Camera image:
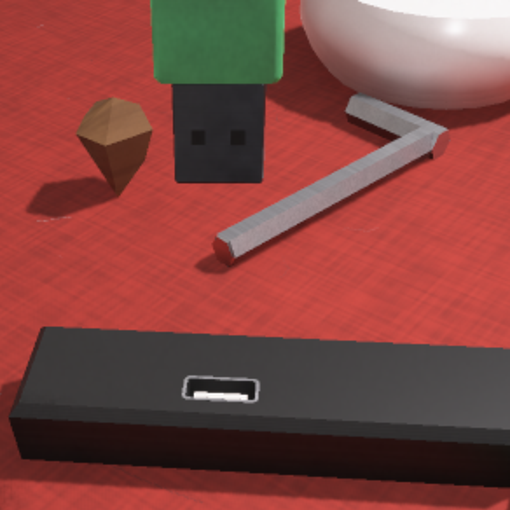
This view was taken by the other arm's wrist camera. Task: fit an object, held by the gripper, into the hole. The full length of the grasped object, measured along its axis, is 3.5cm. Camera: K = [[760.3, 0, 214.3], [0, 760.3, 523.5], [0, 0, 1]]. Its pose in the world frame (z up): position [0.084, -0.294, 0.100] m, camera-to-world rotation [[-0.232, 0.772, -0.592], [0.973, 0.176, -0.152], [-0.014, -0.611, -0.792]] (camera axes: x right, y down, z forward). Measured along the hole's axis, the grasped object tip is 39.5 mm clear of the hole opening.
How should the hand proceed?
Swing the object's top 17.1° closer to the camera, pivoting on its tip. Move the object 1.0 mm farther from the camera. Then guide it straight in.
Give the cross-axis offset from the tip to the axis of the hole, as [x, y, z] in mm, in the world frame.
[-0.9, -0.4, 0.0]
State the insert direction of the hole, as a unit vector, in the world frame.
[0.00, 0.00, -1.00]
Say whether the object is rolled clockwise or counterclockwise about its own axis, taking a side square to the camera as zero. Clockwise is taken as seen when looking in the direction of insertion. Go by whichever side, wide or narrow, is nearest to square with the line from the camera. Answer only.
clockwise
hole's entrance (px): (220, 389)
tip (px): (219, 180)
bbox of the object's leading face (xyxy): [174, 176, 263, 184]
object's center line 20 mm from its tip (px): (218, 6)
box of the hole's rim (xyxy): [184, 378, 256, 400]
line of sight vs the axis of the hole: 47.7°
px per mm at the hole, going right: 5.5
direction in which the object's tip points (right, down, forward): [0.01, 0.82, 0.58]
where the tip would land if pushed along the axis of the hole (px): (221, 392)
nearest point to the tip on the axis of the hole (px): (218, 176)
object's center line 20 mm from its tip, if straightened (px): (218, 16)
